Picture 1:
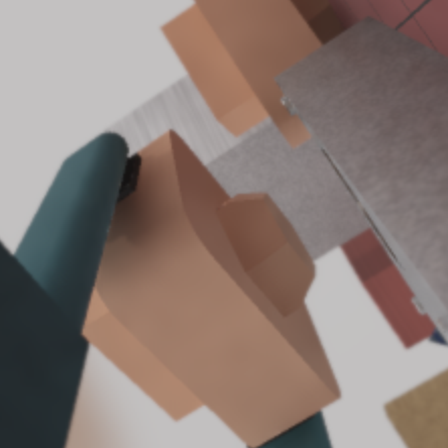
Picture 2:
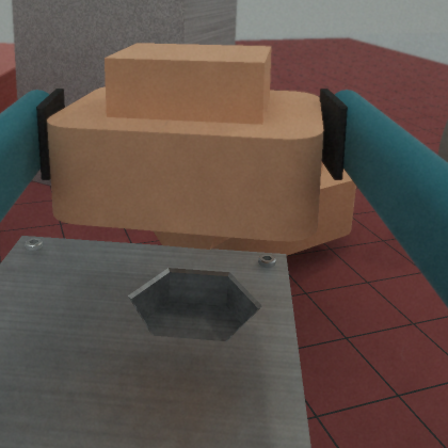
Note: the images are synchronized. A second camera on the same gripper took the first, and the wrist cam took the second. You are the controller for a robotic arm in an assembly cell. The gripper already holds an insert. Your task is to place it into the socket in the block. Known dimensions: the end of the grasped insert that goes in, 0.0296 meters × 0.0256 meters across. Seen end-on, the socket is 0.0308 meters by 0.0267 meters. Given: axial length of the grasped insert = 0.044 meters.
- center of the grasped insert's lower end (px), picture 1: (290, 232)
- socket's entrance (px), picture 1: (359, 204)
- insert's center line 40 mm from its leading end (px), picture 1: (141, 327)
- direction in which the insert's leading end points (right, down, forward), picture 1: [0.81, -0.56, -0.17]
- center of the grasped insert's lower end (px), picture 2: (193, 229)
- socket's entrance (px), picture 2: (194, 301)
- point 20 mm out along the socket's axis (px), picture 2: (197, 225)
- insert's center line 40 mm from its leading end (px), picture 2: (193, 68)
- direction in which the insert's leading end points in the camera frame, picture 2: [0.00, 0.97, 0.25]
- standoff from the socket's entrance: 15.4 mm
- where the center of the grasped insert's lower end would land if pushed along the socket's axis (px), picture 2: (191, 284)
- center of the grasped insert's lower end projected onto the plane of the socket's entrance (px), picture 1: (351, 194)
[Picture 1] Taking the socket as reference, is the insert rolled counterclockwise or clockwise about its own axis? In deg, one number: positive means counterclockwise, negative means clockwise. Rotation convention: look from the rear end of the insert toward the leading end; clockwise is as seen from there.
-5
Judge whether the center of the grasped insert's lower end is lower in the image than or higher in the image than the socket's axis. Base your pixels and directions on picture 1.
higher
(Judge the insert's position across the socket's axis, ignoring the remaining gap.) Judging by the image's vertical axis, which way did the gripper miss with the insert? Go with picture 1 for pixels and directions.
Up
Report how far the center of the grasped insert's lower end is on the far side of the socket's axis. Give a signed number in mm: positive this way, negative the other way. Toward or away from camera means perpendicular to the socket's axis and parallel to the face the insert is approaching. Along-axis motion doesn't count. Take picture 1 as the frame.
6.5
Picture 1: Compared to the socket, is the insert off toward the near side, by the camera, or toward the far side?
Toward the far side, 6.5 mm.
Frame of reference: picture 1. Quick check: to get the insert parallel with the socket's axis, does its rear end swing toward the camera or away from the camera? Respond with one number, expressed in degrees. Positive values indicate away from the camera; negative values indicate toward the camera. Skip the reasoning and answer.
-2
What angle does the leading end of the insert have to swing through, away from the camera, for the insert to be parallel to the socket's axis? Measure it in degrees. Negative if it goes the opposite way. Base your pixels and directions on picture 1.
2
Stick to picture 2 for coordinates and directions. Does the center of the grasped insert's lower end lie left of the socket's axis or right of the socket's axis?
left
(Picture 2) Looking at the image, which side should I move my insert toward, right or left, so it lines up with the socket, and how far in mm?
Right, 0.8 mm
